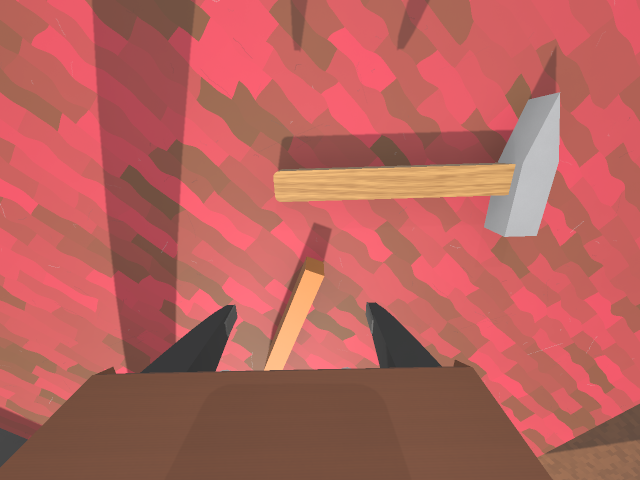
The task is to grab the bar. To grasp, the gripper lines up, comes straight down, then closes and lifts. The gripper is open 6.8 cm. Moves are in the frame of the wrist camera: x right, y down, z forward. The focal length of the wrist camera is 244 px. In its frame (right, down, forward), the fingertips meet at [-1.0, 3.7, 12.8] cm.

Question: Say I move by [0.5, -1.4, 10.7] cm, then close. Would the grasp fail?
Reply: No.
